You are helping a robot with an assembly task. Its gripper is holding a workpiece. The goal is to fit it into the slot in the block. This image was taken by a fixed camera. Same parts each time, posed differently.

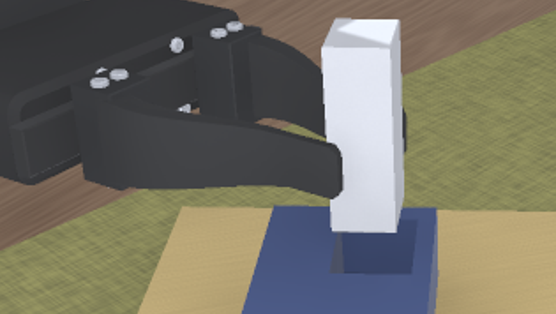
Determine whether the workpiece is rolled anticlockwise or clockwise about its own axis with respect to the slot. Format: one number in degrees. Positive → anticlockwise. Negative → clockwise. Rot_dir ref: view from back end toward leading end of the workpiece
-2
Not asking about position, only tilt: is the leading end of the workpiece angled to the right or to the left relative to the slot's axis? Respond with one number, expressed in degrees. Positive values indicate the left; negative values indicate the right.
0
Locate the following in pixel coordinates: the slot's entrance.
(374, 245)
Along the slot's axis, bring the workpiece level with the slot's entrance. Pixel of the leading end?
(370, 234)

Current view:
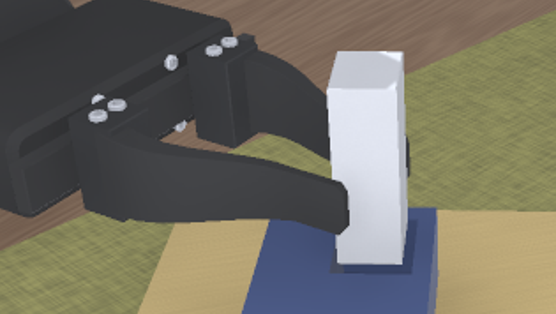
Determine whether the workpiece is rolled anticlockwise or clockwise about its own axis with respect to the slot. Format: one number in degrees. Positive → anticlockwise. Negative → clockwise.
0
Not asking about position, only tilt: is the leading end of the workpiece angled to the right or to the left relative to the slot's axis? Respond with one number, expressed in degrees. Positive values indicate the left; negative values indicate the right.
0
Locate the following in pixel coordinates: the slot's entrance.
(374, 245)
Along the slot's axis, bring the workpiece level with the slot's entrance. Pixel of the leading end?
(373, 242)
